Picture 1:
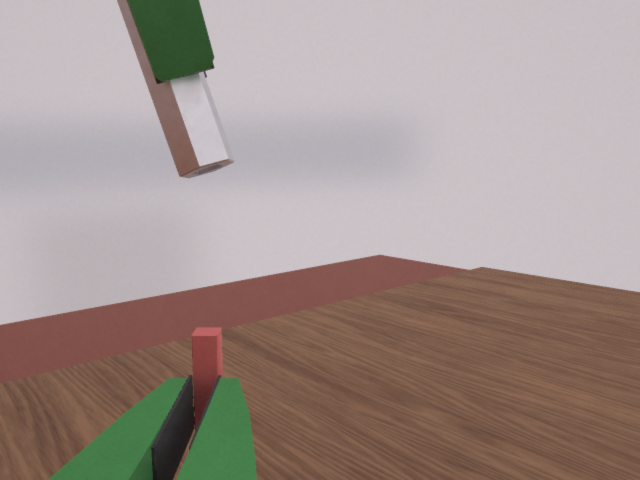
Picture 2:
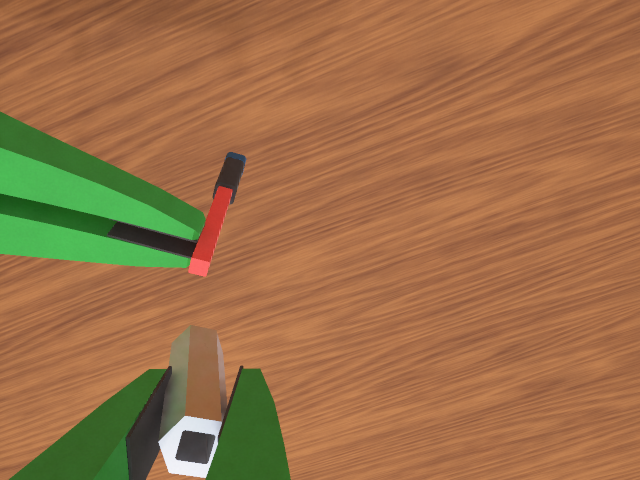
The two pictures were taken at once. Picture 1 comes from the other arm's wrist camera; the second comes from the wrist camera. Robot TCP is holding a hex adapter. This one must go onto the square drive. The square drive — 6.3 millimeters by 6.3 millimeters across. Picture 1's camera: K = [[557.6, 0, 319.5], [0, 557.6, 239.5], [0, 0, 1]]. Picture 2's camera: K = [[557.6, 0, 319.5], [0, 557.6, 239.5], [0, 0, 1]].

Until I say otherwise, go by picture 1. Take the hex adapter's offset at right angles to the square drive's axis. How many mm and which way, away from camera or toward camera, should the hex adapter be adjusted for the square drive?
6.9 mm toward the camera.
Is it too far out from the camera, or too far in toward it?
Too far out from the camera, 6.9 mm.
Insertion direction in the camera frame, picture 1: [0.00, 0.99, 0.16]
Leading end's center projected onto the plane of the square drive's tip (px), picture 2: x=219, y=272
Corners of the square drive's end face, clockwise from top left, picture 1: x=196, y=327, x=221, y=327, x=217, y=335, x=190, y=335
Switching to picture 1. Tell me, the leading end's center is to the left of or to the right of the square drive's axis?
Right
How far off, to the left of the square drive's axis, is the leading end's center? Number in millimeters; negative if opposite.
-1.6
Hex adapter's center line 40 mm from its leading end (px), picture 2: x=196, y=421
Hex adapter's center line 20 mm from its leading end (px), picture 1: x=180, y=92
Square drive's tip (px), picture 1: x=206, y=331
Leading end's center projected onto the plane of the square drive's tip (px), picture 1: x=212, y=322
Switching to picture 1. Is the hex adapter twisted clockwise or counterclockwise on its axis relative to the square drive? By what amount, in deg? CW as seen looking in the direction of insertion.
Clockwise, 2°
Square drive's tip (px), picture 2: x=198, y=267
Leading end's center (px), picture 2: x=197, y=347
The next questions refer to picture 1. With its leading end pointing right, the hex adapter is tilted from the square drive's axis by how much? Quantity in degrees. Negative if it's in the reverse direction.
17
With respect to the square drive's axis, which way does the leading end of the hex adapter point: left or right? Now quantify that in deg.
Right, 17°
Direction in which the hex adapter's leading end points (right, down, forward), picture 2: [-0.20, -0.22, 0.96]
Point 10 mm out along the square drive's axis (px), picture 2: x=193, y=283
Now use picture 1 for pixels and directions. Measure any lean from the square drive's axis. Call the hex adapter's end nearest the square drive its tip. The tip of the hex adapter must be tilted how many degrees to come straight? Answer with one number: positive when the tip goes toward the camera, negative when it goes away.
-10°
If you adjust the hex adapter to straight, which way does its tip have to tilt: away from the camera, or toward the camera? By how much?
Away from the camera, 10 degrees
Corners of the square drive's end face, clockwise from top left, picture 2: x=191, y=257, x=209, y=262, x=206, y=277, x=188, y=272
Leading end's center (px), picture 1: x=207, y=169
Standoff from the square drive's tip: 39.4 mm
